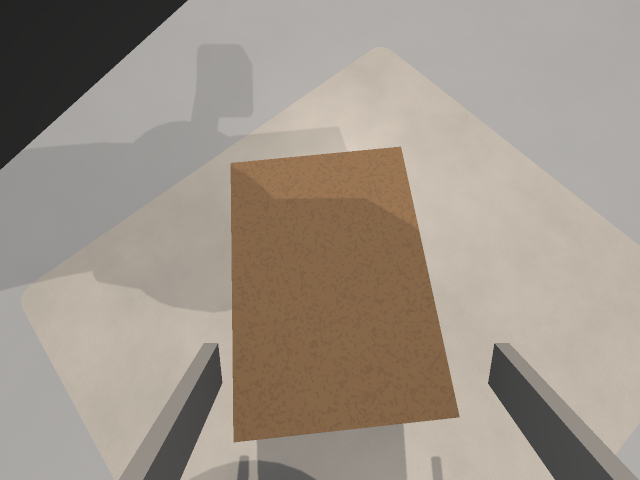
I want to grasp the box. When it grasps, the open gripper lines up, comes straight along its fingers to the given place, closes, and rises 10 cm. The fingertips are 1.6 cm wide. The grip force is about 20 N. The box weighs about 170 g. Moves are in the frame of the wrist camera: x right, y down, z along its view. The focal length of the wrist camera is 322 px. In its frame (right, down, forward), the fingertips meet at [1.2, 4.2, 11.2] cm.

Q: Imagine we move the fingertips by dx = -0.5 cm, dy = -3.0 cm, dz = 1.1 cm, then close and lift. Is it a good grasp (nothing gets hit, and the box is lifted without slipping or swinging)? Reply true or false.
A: true

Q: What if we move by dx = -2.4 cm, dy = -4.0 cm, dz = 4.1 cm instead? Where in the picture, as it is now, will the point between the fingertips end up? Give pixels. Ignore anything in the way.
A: [295, 244]

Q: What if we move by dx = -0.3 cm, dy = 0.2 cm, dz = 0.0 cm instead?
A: [347, 368]
